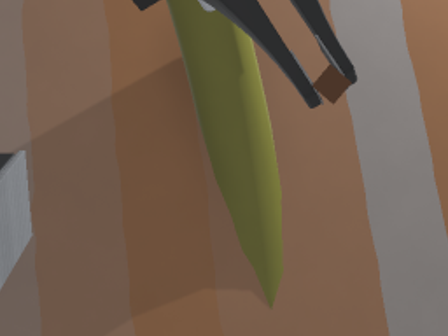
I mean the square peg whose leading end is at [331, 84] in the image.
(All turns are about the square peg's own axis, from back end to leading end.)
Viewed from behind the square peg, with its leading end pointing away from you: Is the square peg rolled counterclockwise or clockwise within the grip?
Clockwise
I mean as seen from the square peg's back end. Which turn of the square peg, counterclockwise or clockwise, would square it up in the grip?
Counterclockwise
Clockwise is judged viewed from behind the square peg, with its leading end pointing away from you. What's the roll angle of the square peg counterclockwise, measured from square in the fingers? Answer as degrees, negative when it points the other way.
-17.7
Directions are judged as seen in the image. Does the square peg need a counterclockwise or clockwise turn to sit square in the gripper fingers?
Clockwise
